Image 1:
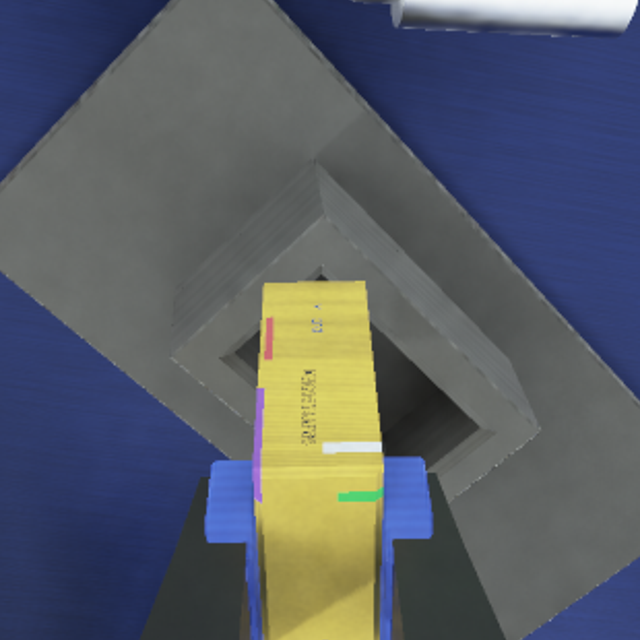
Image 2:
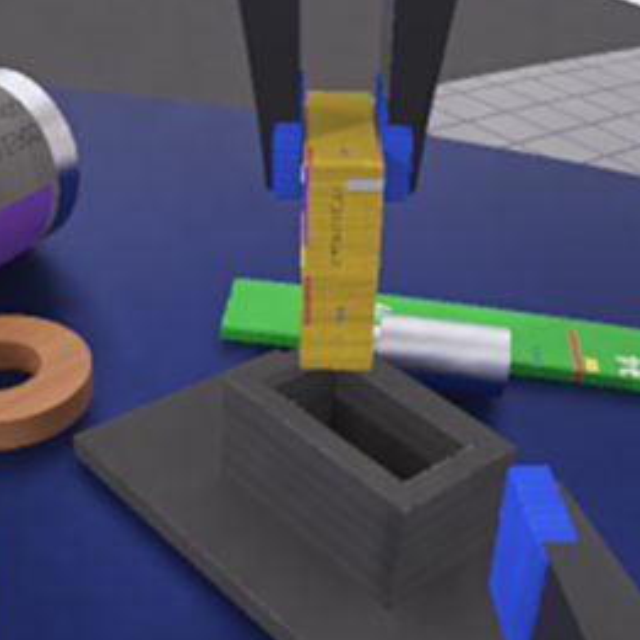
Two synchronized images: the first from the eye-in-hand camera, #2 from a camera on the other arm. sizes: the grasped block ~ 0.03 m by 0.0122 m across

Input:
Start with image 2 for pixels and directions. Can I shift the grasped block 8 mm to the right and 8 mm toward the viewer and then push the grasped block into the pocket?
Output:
No. Swing the grasped block's rear end 3.1° to the right and 2.9° away from the viewer, pivoting on its leading end. Turn it 42.2° anticlockwise, as seen from its rear end. Then make that move, and slide it straight in.

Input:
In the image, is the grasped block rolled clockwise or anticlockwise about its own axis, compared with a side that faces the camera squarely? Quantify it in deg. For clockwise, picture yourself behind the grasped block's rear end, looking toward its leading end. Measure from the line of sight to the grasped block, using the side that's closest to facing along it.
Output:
2.4° anticlockwise
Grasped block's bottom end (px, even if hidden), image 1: [316, 385]
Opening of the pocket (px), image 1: [362, 396]
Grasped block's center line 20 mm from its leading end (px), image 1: [318, 477]
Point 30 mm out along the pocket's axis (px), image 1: [388, 520]
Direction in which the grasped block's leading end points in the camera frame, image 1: [-0.02, -0.58, 0.82]
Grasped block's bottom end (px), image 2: [334, 323]
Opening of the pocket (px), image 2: [368, 410]
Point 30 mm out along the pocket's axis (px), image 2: [388, 264]
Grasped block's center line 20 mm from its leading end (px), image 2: [337, 226]
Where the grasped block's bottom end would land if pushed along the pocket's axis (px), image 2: [328, 379]
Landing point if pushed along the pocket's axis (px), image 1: [310, 341]
